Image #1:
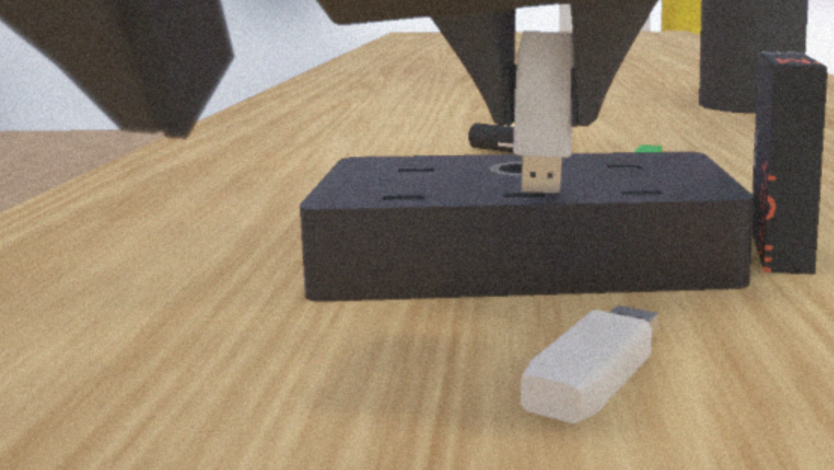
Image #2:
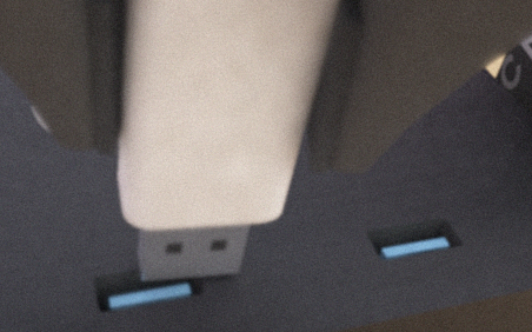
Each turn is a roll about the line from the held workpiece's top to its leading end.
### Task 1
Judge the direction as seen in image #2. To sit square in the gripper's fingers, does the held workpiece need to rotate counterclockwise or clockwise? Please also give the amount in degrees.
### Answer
15° clockwise
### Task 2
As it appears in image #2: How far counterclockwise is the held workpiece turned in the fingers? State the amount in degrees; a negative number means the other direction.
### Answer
15
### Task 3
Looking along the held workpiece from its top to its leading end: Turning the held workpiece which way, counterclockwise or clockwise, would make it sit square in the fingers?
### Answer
clockwise
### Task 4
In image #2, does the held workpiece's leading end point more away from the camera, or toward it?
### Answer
away
